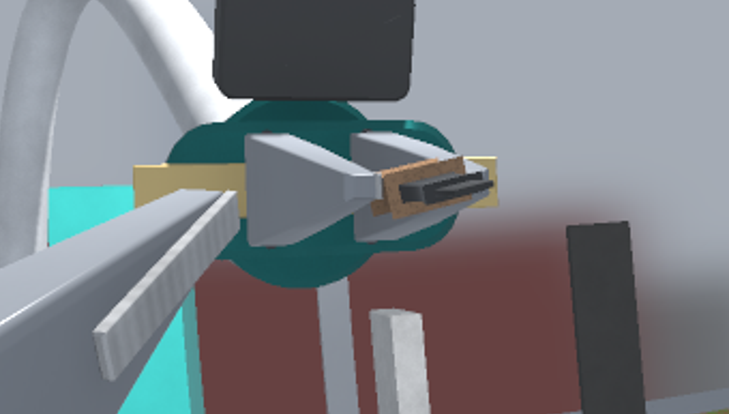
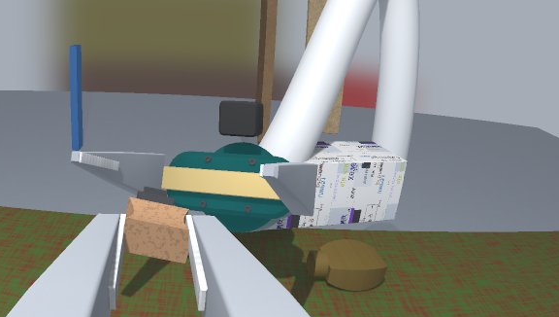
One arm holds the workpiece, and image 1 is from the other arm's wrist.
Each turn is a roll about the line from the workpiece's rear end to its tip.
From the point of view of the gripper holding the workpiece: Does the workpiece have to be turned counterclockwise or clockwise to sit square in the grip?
Counterclockwise

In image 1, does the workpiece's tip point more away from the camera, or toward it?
Toward

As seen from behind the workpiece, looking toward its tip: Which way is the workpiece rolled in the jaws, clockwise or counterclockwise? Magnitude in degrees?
Clockwise, 11°
